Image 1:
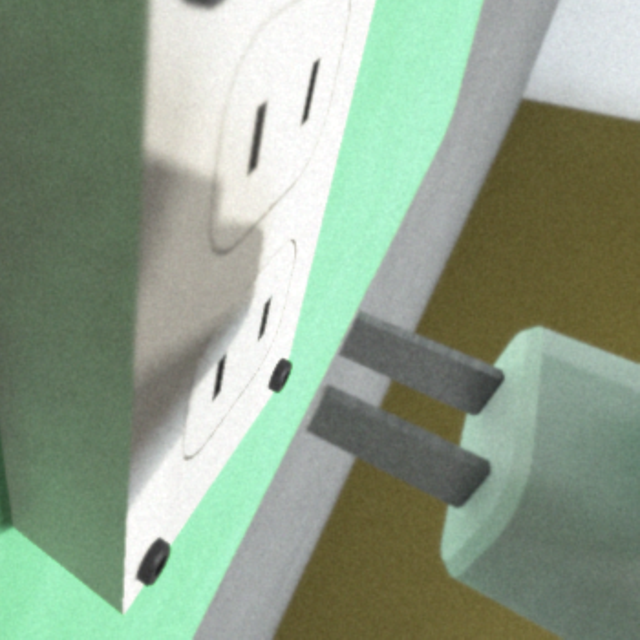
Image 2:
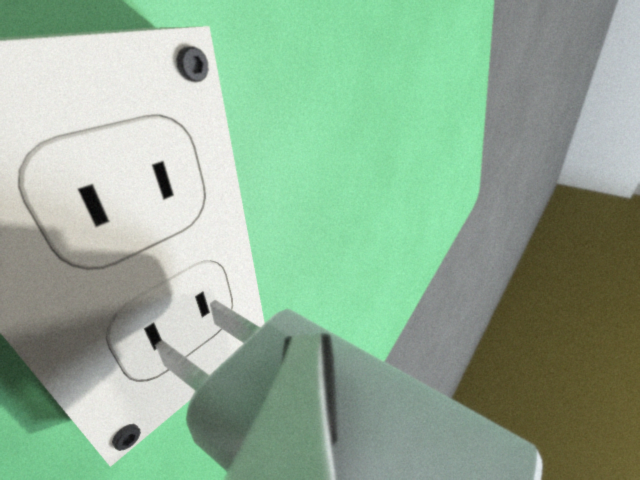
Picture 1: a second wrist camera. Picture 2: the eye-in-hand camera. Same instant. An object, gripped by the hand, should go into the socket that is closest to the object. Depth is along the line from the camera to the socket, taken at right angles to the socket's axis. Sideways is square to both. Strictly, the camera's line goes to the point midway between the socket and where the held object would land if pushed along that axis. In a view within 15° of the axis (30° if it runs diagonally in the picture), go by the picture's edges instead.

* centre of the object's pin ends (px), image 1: (330, 366)
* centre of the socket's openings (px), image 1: (243, 347)
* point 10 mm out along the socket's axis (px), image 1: (321, 384)
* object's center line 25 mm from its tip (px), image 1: (600, 492)
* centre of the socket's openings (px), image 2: (179, 319)
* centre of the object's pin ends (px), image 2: (189, 330)
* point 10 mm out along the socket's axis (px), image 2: (205, 340)
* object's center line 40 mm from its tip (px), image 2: (364, 453)
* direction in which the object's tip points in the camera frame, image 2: [-0.83, -0.37, 0.42]
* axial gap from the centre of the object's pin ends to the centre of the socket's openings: 11 mm
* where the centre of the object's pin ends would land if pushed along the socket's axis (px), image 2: (161, 307)
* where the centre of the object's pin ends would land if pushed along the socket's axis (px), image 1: (239, 325)

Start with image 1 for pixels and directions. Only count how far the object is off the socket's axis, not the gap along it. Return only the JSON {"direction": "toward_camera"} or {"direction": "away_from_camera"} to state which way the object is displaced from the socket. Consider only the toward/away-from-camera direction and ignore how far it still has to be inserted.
{"direction": "toward_camera"}

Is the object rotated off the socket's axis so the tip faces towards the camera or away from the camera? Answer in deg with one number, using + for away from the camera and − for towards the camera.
-8

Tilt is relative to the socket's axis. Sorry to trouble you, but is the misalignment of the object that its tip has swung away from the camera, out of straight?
No
